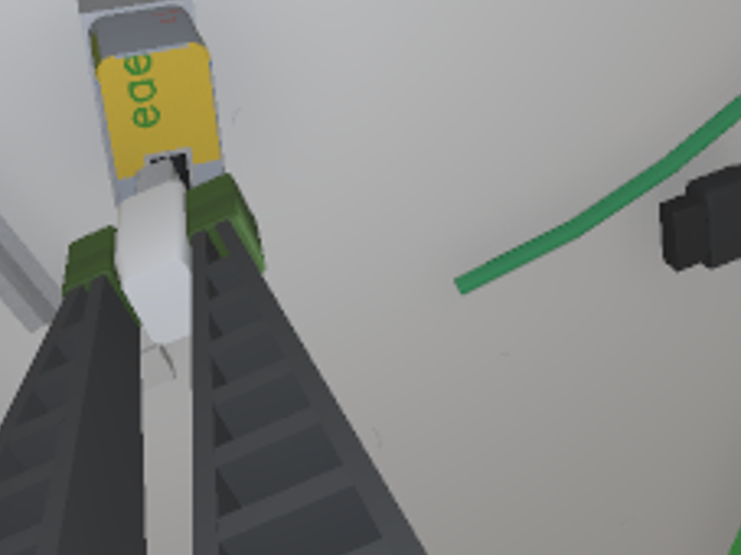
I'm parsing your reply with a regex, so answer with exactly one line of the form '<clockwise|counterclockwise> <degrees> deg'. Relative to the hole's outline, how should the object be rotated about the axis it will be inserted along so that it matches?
clockwise 16 deg

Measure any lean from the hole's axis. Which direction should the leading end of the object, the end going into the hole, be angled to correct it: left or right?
left

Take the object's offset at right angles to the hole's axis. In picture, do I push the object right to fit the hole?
Yes

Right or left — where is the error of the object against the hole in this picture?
Left

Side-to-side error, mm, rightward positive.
-1.4 mm
